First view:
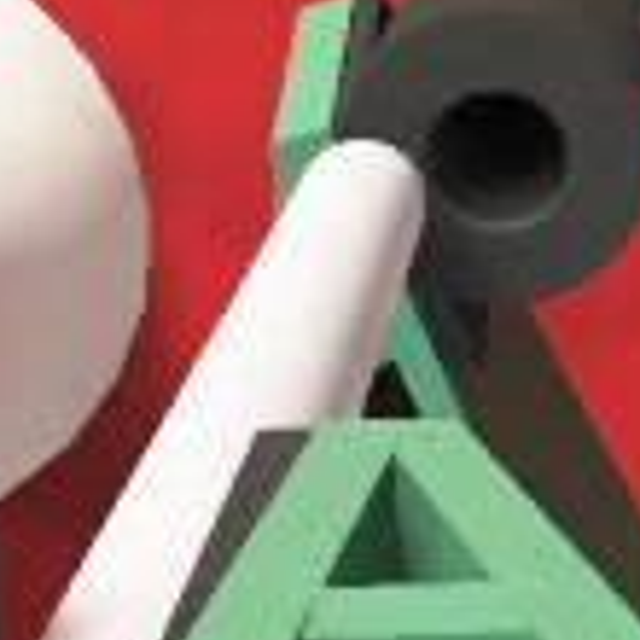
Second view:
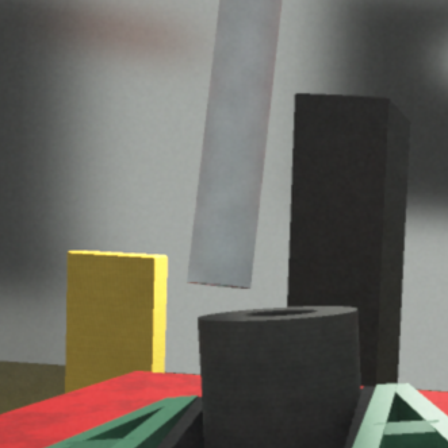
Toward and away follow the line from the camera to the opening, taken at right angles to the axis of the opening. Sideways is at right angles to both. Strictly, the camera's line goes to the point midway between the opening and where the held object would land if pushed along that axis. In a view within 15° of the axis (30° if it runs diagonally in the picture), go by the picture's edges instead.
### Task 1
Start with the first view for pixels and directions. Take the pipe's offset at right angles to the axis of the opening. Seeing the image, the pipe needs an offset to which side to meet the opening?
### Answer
The right

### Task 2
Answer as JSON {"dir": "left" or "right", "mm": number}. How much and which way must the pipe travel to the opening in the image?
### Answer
{"dir": "right", "mm": 5.2}

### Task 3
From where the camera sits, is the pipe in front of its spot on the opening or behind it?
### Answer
behind

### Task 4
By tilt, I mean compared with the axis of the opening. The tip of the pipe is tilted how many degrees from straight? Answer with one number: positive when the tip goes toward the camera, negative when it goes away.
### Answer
-10°

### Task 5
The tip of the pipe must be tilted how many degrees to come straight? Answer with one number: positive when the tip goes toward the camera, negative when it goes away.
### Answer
+10°

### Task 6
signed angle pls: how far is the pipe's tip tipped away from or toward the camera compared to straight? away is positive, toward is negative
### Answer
+10°
